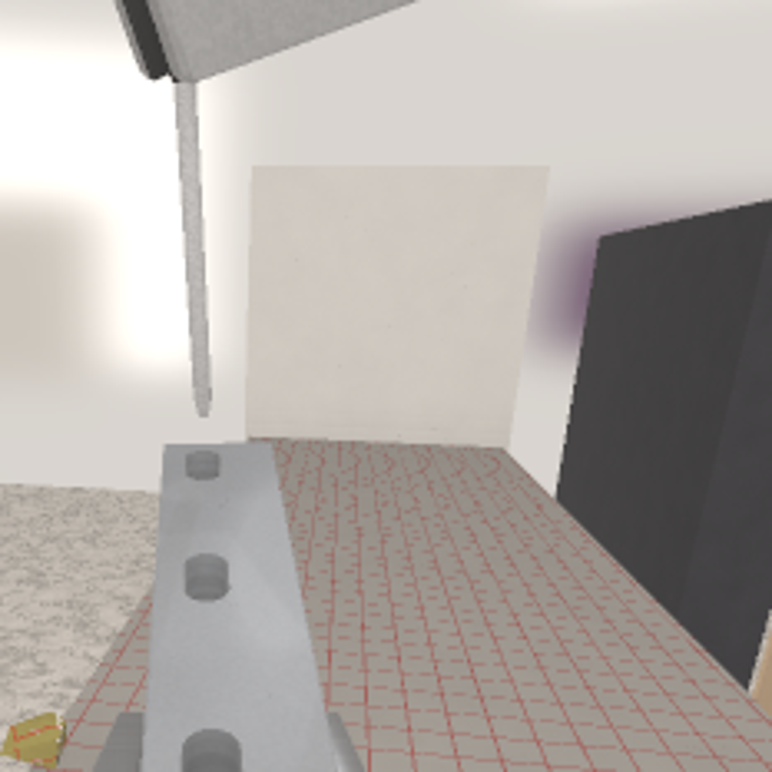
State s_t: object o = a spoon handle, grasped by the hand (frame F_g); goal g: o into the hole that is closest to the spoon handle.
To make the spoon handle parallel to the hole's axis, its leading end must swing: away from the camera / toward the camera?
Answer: Toward
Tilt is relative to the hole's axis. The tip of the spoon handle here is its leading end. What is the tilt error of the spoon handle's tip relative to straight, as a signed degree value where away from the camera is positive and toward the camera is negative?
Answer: +3°
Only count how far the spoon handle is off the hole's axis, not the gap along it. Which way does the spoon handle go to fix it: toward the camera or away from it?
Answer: Toward the camera, 3 mm.
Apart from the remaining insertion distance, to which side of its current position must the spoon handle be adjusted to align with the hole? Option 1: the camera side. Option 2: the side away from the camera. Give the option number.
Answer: 1
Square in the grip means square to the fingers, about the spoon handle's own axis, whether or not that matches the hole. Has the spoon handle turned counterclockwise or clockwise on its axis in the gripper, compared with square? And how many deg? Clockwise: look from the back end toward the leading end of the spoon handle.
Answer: Hard to tell from this view: somewhere between 25° clockwise and 7° counterclockwise. A closer look or another angle would help.
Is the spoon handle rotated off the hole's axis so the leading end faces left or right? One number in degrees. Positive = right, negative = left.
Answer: 2
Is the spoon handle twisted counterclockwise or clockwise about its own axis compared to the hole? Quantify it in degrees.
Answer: Can't tell exactly from this view: probably between 10° clockwise and 22° counterclockwise. A closer look or another angle would help.
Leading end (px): (203, 411)
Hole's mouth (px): (203, 464)
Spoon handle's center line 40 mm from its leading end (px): (189, 159)
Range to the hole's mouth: 14.1 cm
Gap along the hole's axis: 9 mm
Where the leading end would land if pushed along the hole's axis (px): (204, 458)
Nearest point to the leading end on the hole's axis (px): (202, 417)
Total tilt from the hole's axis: 4°
